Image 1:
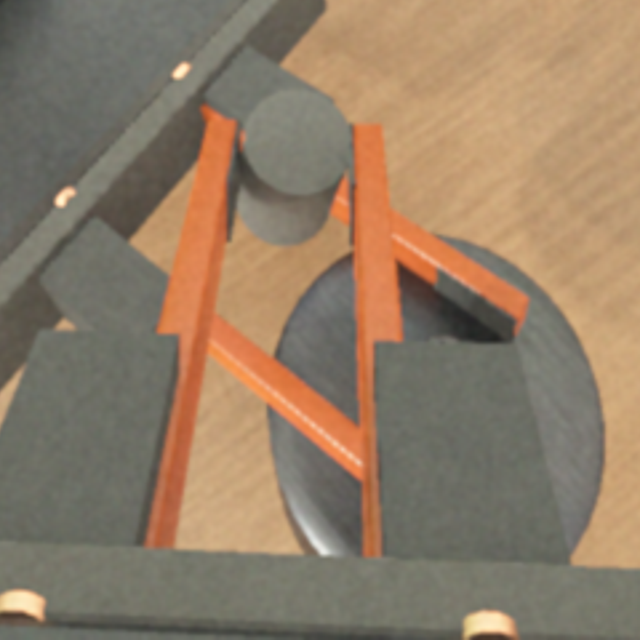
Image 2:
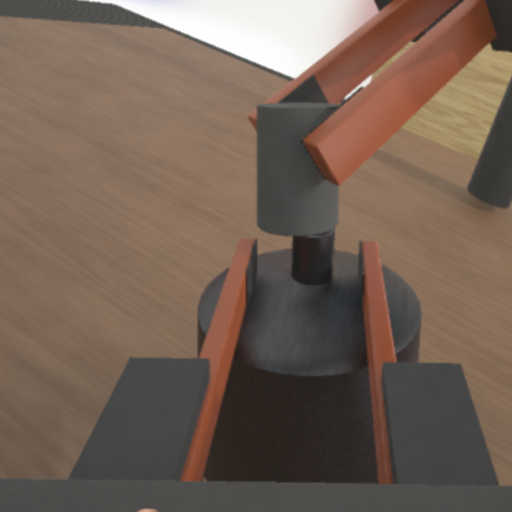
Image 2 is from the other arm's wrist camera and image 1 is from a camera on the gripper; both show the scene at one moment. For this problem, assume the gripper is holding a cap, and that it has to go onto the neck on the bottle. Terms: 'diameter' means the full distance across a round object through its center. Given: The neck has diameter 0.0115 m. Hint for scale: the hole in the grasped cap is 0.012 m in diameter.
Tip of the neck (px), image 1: [445, 373]
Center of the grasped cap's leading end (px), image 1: [284, 197]
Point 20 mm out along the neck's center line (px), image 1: [458, 337]
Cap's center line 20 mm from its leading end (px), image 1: [296, 149]
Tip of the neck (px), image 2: [313, 228]
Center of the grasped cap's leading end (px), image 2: [297, 223]
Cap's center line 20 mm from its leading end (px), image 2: [298, 123]
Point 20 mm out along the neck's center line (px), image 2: [316, 156]
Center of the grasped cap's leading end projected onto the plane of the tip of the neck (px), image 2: [295, 299]
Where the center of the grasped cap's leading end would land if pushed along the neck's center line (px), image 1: [286, 232]
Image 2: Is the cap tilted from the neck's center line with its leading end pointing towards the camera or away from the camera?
Towards
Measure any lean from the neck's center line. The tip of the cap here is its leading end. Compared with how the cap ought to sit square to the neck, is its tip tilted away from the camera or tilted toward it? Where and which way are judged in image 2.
Toward it
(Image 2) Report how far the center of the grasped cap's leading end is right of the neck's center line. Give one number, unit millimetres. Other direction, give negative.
-3.7
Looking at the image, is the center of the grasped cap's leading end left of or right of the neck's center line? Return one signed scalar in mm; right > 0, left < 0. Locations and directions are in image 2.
-3.7
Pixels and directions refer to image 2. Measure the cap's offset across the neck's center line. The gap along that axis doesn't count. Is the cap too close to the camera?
Yes.
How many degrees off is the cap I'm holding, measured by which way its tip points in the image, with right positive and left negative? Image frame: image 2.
2°
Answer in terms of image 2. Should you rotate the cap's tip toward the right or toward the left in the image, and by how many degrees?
Toward the left, 2°
